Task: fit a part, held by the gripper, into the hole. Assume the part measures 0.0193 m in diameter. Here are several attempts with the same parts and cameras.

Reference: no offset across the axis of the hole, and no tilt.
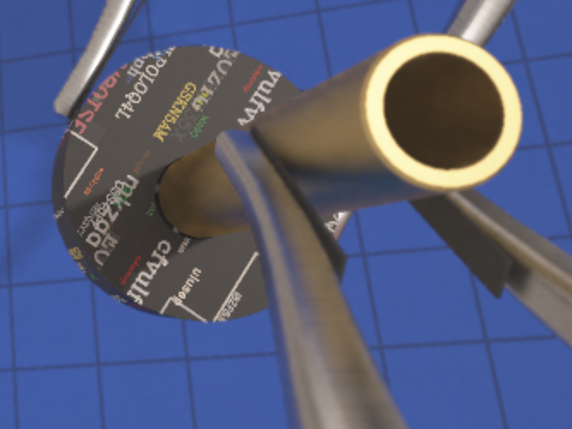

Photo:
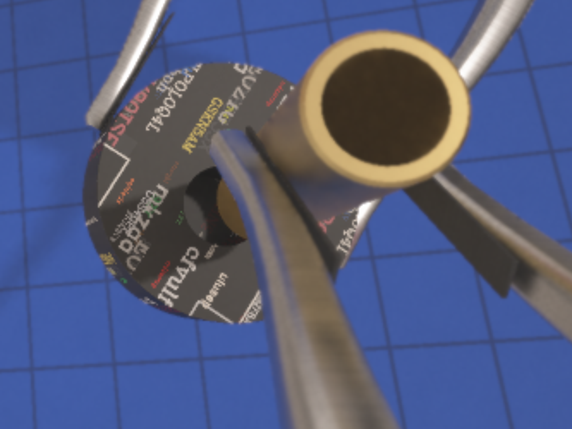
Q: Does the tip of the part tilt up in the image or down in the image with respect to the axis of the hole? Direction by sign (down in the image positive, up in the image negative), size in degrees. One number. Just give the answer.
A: 4
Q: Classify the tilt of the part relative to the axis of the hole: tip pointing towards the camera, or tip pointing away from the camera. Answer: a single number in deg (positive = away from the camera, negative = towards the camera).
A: 10
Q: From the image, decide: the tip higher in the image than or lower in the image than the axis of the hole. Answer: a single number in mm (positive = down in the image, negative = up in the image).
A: 1
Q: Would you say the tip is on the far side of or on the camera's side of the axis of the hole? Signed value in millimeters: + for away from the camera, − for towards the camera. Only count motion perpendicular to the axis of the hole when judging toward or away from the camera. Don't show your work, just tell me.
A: 3
